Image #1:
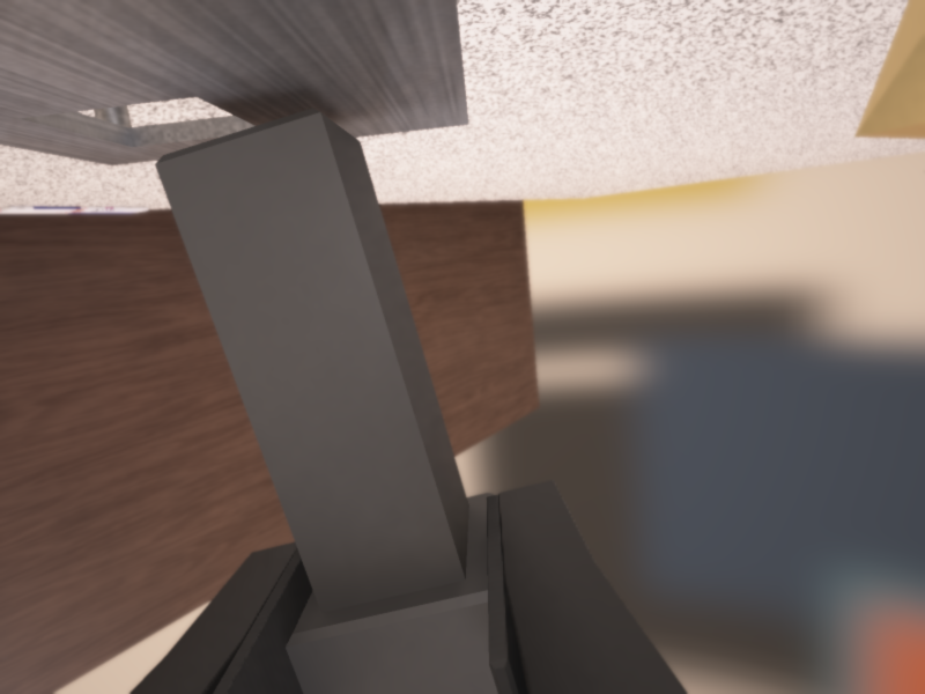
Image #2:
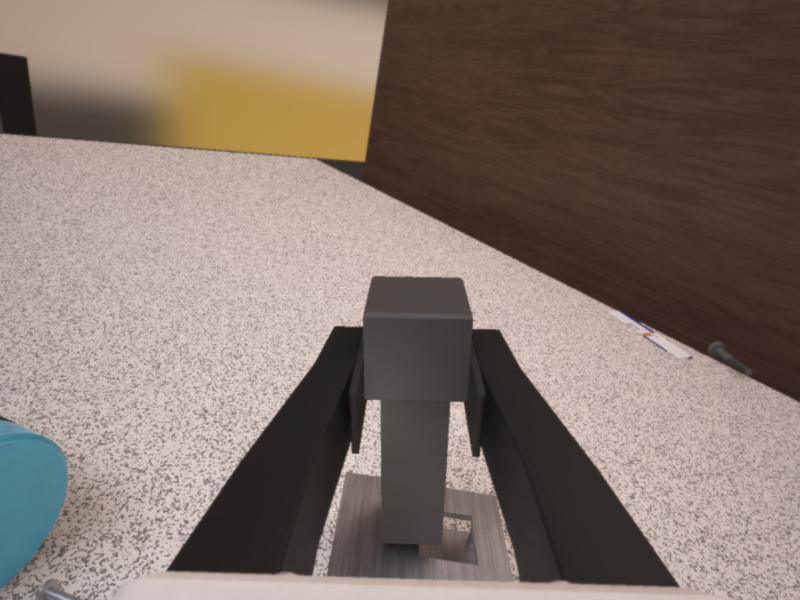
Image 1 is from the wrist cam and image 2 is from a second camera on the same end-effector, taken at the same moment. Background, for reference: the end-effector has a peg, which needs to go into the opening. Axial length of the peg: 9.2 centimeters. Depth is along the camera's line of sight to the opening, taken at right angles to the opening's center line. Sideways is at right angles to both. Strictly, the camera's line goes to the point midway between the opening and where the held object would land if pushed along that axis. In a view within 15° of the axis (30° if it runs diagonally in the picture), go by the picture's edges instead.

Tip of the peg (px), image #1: (267, 144)
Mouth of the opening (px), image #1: (159, 125)
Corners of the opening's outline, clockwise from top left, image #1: (18, 118), (196, 97), (267, 131), (132, 147)
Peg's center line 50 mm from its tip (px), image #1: (377, 473)
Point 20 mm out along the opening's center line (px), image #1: (188, 272)
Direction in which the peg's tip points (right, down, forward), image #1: [-0.27, -0.94, -0.19]
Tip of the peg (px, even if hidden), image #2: (411, 521)
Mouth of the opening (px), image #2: (447, 535)
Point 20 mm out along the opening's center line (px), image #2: (459, 496)
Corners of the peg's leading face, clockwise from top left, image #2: (387, 500), (436, 501), (438, 544), (384, 542)
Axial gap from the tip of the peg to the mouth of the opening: 4 mm
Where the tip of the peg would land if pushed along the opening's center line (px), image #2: (409, 528)
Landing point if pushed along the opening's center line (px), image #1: (263, 114)

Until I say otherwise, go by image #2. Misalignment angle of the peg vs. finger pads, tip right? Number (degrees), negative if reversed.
0

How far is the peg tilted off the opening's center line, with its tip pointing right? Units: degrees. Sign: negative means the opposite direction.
9

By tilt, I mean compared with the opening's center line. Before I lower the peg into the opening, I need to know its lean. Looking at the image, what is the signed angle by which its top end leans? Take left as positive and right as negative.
9°

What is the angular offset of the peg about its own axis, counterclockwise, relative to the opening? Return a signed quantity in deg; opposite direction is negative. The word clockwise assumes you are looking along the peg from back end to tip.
0

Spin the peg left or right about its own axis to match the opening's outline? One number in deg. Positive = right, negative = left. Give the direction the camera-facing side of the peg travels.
0
